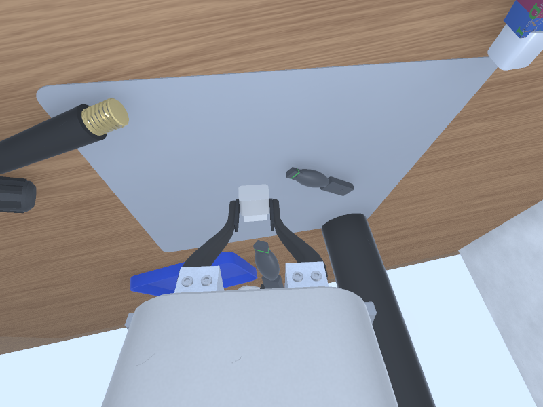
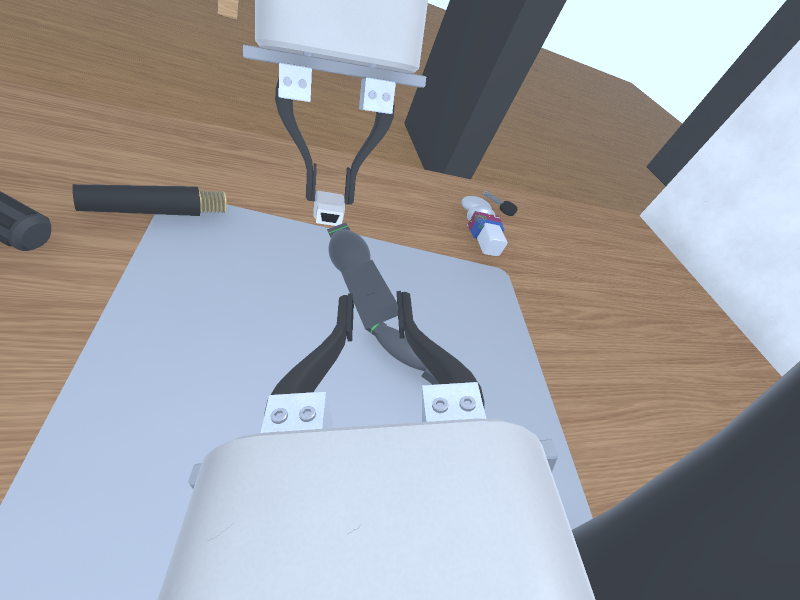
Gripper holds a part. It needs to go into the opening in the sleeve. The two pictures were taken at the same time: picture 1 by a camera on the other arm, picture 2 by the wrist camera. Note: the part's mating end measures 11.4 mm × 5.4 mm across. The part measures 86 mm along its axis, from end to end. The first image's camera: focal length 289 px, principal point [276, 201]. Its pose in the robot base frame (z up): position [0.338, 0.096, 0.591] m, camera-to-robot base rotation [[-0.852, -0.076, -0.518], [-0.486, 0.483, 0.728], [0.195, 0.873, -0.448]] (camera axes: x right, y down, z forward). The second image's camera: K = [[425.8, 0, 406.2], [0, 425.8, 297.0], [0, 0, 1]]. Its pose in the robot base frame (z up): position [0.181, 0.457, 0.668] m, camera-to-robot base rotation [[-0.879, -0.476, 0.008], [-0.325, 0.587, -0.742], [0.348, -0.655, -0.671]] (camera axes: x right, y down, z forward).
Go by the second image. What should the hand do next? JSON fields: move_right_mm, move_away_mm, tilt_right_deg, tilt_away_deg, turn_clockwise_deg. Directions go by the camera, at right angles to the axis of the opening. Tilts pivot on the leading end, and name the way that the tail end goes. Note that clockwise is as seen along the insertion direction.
{"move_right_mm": -4.4, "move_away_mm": 6.1, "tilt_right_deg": -10, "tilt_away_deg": 4, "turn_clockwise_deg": 26}
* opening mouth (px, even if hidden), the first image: [255, 215]
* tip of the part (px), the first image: [261, 243]
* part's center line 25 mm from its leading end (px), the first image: [266, 262]
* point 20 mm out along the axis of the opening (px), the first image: [255, 231]
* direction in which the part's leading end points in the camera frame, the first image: [-0.14, -0.68, -0.72]
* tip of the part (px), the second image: [337, 229]
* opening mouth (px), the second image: [329, 217]
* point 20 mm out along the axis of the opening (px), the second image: [330, 233]
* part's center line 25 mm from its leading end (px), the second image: [347, 249]
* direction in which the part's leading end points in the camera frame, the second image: [-0.33, -0.52, 0.79]
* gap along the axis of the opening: 26.9 mm
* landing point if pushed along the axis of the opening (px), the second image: [336, 208]
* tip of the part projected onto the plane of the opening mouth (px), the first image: [260, 223]
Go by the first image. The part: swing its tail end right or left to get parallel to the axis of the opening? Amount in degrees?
left, 9°
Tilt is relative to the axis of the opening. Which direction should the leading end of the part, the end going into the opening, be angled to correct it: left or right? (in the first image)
right
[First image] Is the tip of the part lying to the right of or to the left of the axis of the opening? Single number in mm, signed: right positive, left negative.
3.5
